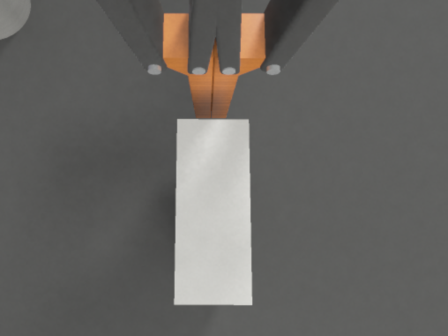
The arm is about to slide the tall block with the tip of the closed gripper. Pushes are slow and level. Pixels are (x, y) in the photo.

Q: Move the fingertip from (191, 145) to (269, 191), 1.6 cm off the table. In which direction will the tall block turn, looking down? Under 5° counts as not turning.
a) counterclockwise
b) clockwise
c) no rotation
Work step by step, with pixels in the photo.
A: In the photo, it goes mostly right.
The center of mass is at (210, 217). Projected to the push's height, it's at (209, 221).
The push's line passes above the center of mass.
Pushing right, above the center of mass, turns it clockwise.
Answer: b
